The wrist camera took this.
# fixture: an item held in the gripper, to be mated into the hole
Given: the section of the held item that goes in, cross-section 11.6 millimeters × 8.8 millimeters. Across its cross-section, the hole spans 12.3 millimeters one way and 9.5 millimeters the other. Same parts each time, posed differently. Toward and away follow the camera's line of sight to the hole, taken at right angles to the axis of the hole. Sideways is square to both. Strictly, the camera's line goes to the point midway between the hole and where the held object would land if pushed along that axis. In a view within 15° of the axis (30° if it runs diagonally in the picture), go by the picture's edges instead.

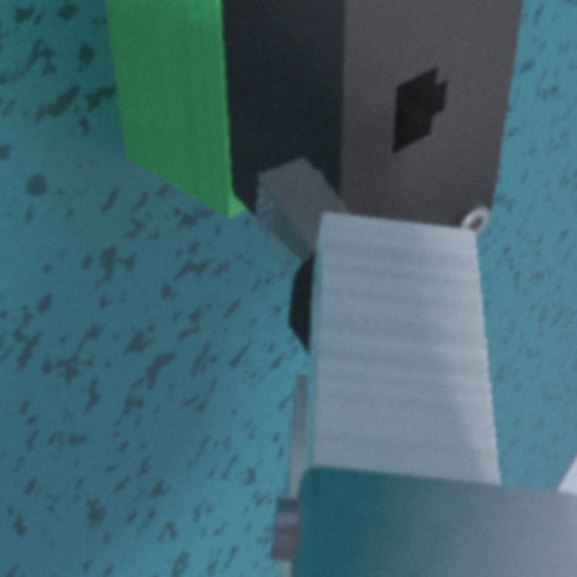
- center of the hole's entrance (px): (414, 110)

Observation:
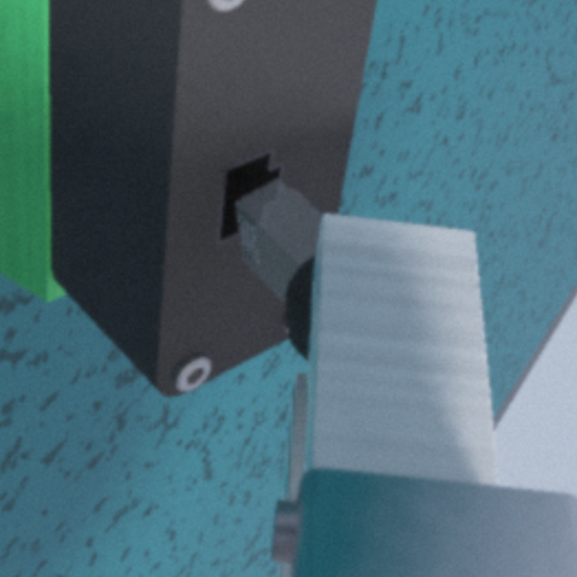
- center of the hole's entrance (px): (244, 197)

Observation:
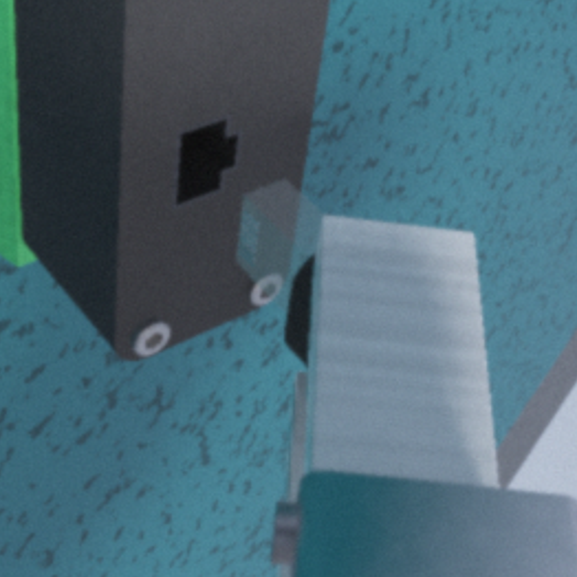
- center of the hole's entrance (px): (201, 162)

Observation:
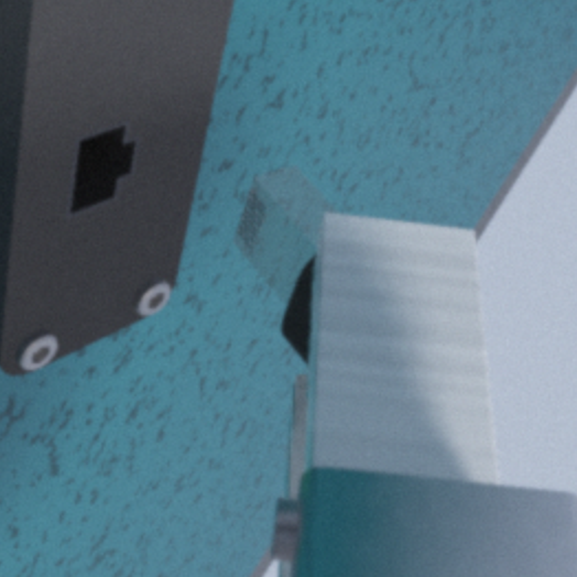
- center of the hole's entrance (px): (97, 169)

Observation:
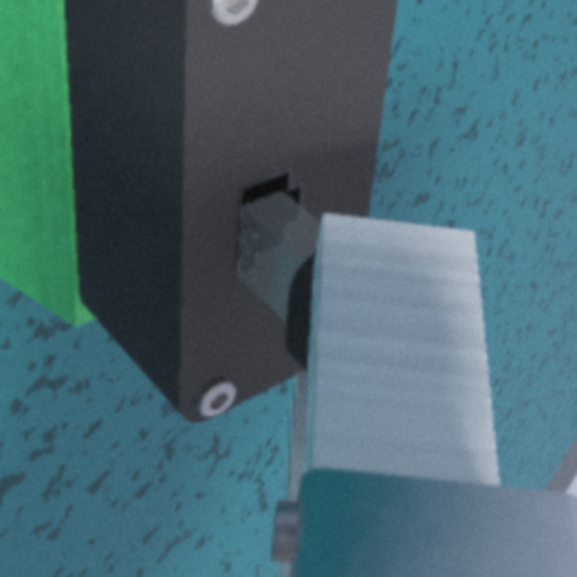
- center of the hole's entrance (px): (263, 217)

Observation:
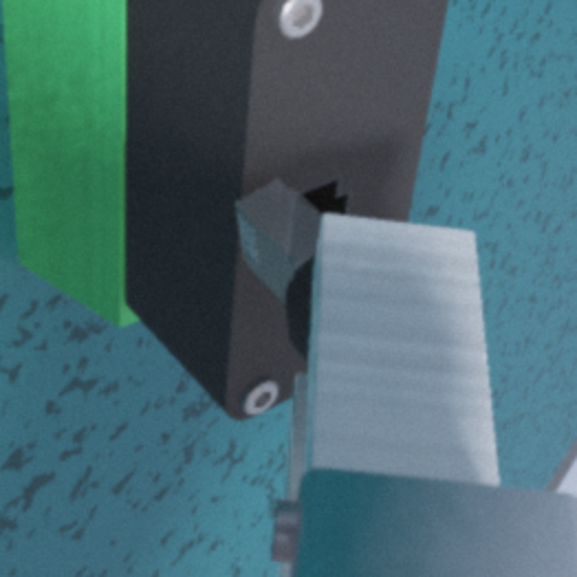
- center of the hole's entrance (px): (312, 222)

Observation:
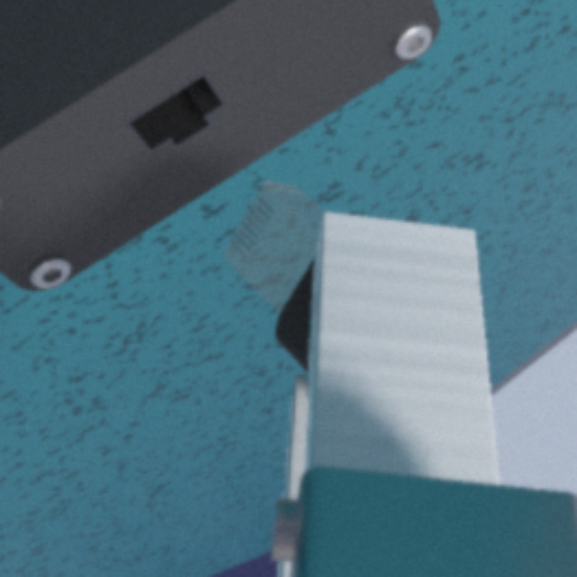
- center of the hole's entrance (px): (176, 113)

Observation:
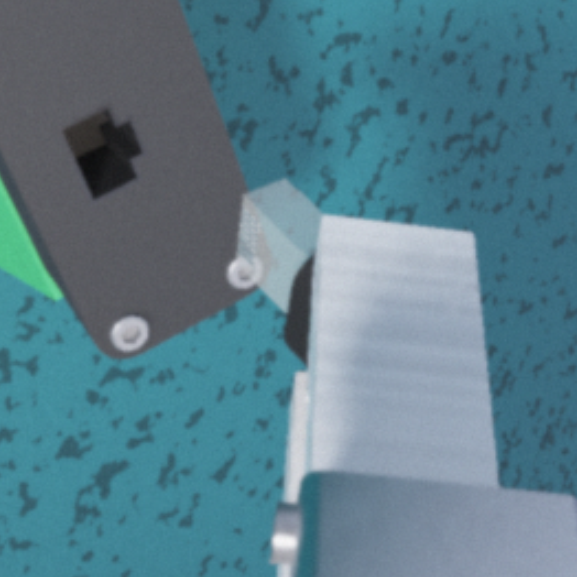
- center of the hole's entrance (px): (100, 154)
